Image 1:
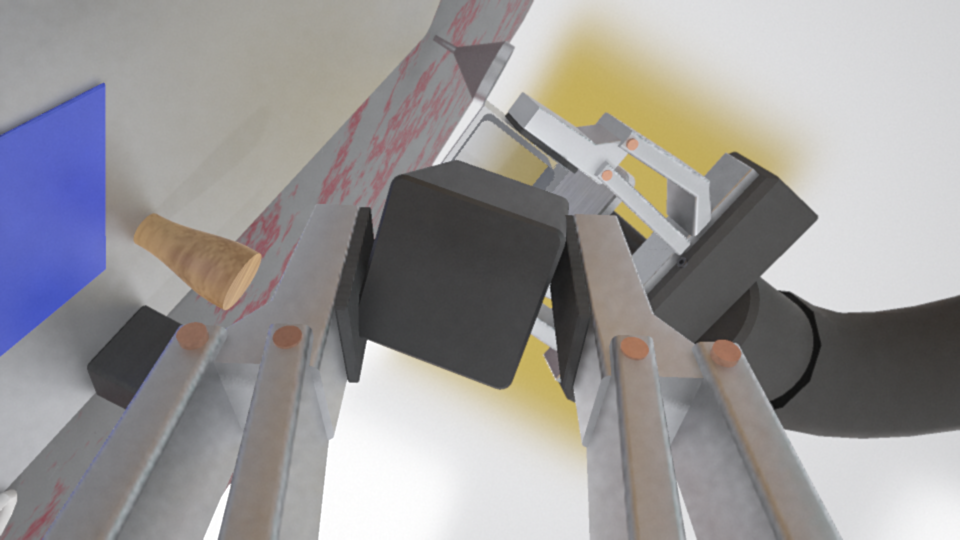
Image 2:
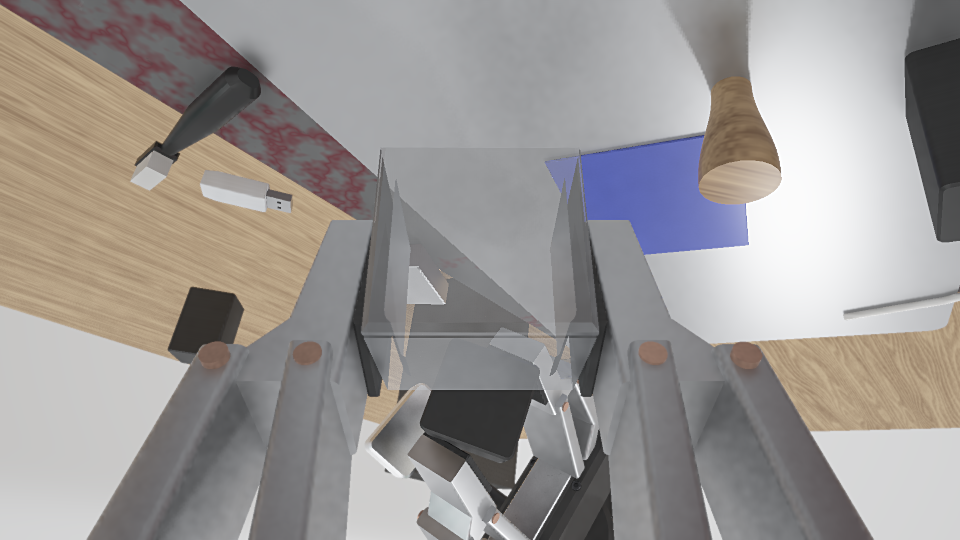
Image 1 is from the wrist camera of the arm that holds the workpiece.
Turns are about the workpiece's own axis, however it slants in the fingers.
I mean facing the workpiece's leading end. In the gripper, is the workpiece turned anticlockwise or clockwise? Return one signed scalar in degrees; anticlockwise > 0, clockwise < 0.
16
